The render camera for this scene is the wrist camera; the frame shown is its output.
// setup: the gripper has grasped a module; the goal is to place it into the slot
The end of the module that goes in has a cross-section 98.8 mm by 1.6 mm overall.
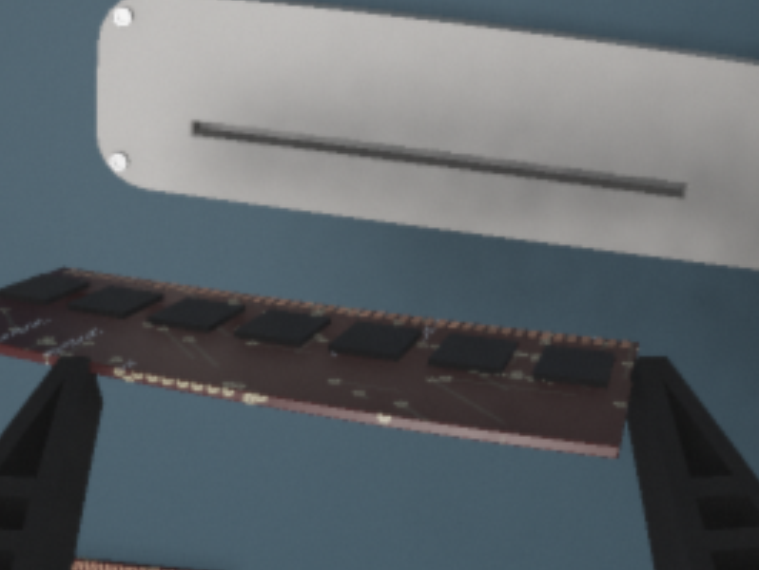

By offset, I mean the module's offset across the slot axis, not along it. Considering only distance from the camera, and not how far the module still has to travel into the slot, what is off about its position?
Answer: It is too far from the camera

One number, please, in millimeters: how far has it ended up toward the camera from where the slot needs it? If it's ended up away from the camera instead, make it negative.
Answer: -14.5 mm

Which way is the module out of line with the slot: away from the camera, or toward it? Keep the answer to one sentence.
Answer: It is out of line away from the camera.

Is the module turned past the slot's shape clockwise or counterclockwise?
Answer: counterclockwise

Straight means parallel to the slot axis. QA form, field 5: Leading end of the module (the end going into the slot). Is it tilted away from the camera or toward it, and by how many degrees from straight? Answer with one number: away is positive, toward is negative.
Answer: 7°

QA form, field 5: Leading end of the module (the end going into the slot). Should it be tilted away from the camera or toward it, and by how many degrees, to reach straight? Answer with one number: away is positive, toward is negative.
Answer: -7°

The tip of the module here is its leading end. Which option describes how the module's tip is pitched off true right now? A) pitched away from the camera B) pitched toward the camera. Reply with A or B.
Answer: A

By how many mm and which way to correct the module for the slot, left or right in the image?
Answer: 10.4 mm right

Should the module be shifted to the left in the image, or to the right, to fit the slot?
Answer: It should be shifted to the right.

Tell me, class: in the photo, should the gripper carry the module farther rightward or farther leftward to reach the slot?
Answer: It should carry it farther rightward.

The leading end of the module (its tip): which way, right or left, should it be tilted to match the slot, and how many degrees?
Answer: Left, 12°
